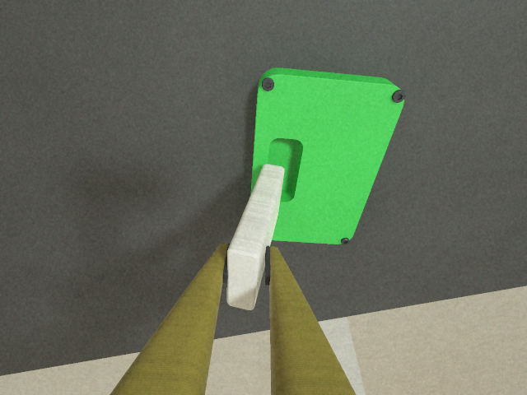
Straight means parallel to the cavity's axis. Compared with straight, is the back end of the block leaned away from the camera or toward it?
Toward the camera
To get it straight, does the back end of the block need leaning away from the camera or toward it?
Away from the camera
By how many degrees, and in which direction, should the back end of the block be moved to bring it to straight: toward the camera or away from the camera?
2°, away from the camera
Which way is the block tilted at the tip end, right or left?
Right
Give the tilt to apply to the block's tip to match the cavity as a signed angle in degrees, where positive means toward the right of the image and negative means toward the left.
-11°
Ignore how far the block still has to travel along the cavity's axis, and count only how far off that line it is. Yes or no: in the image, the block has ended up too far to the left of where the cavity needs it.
Yes
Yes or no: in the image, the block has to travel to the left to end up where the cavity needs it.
No
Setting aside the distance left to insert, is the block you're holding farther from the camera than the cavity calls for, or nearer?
Farther
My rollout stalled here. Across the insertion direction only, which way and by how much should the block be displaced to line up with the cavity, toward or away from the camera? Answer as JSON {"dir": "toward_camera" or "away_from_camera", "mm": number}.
{"dir": "toward_camera", "mm": 10}
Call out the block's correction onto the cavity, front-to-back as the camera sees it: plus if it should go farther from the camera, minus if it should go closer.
-10 mm
